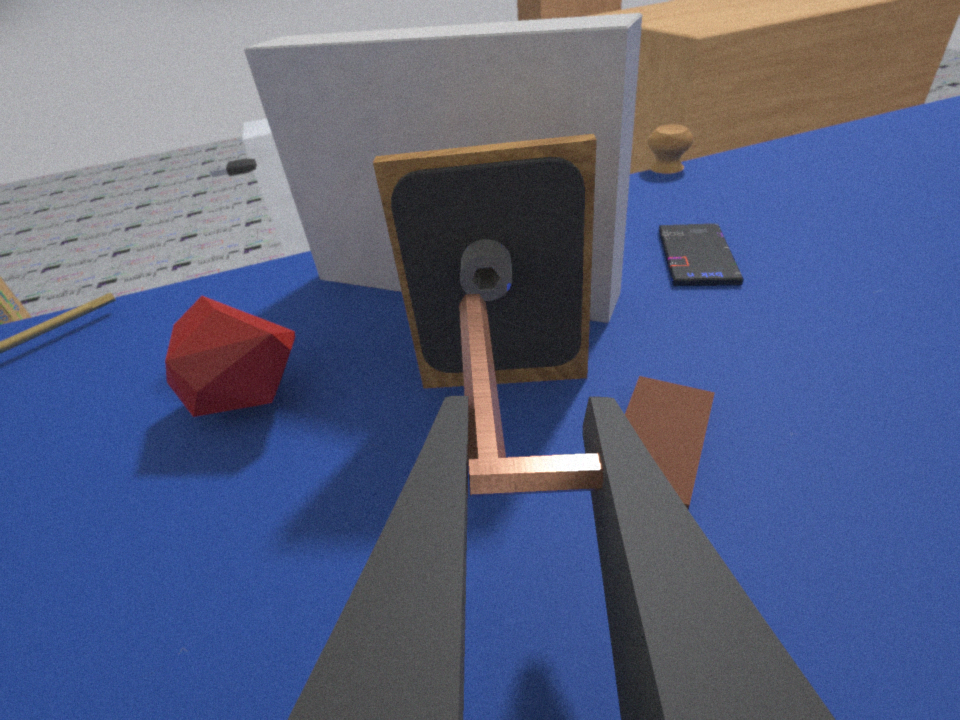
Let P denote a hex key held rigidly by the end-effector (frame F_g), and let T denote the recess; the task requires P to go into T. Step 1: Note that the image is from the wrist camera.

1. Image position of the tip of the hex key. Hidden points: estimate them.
[472, 303]

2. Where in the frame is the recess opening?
[485, 279]

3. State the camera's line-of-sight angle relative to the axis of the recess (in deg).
31°

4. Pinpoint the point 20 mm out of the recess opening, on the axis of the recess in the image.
[485, 321]

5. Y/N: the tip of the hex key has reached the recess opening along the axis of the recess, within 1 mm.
no

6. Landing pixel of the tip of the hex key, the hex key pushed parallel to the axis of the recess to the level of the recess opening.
[473, 287]

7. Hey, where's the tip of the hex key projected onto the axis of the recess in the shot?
[485, 294]

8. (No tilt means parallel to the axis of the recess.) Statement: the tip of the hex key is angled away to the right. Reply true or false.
false

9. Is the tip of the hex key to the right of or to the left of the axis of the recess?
left

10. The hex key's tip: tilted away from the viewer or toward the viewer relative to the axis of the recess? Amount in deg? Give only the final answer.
0°

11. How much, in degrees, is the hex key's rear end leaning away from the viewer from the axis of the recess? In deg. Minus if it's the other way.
0

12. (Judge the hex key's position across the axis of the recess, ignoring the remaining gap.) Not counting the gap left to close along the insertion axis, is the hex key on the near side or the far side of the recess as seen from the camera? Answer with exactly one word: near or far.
far

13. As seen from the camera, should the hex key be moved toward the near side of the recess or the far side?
near
